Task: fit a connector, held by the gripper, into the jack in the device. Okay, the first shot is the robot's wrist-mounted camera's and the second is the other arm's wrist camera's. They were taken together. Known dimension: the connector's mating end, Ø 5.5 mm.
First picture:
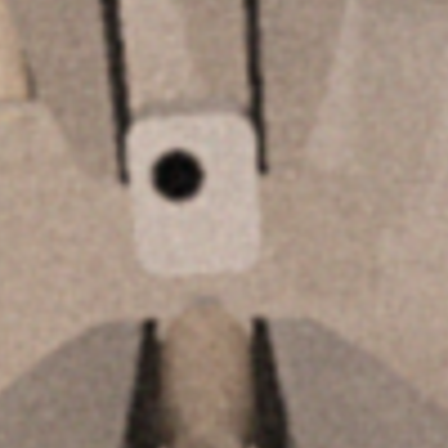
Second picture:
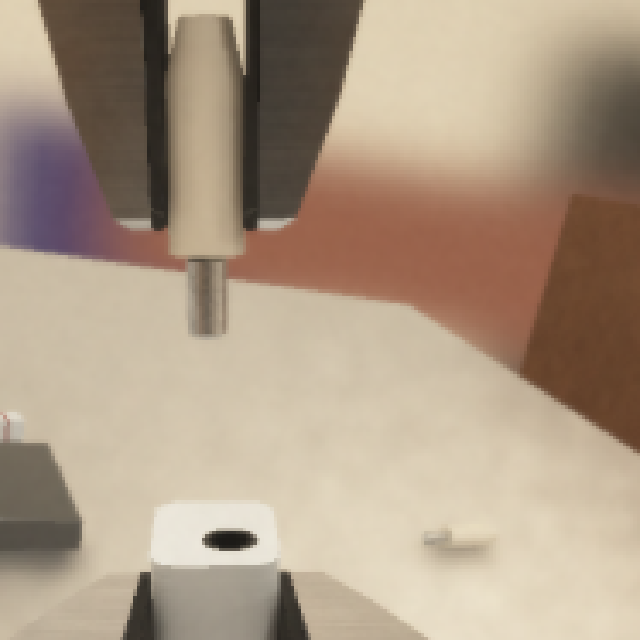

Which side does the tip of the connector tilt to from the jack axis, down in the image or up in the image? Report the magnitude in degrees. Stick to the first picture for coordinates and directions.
Up, 2.3 degrees
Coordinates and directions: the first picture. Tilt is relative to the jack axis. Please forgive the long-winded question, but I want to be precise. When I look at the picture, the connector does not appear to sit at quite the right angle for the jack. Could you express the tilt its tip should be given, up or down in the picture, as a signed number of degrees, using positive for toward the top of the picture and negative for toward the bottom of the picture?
-2.3°
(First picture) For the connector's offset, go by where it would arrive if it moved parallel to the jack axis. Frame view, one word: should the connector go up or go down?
up
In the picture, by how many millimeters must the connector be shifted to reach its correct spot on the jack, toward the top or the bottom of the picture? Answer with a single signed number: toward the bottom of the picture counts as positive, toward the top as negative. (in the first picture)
-11.8 mm
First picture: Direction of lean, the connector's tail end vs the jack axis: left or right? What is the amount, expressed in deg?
0.0 degrees
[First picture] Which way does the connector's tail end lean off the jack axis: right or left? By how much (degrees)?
0.0 degrees
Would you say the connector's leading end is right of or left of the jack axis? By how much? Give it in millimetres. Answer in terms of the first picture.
Right, 3.6 mm
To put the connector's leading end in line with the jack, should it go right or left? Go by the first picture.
Left
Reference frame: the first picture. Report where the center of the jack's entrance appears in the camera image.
x=177, y=176
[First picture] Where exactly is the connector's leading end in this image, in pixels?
x=205, y=314
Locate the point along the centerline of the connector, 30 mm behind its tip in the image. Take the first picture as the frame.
x=206, y=418
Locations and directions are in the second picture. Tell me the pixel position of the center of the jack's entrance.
x=230, y=540
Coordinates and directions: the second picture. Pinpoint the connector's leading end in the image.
x=207, y=337
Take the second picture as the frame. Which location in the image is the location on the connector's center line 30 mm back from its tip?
x=205, y=94
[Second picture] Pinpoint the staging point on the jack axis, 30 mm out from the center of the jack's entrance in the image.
x=229, y=321
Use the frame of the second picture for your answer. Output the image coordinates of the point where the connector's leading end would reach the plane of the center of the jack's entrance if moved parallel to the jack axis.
x=209, y=507
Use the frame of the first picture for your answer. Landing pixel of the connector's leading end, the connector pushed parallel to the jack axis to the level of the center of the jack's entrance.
x=204, y=258
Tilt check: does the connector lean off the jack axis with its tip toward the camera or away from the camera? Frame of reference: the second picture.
Toward
